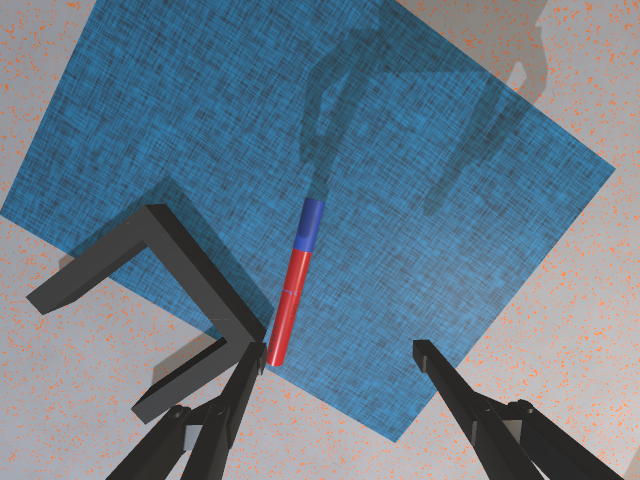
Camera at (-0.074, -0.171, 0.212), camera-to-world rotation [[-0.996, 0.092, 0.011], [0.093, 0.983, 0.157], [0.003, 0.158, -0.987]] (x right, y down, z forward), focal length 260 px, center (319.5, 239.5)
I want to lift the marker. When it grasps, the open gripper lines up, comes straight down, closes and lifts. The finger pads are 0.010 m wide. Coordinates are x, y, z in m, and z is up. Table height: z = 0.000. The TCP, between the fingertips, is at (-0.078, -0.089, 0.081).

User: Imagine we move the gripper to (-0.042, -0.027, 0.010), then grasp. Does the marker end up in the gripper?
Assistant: No.

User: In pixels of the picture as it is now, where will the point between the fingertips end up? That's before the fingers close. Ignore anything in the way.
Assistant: (297, 372)

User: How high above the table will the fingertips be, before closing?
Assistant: 0.010 m
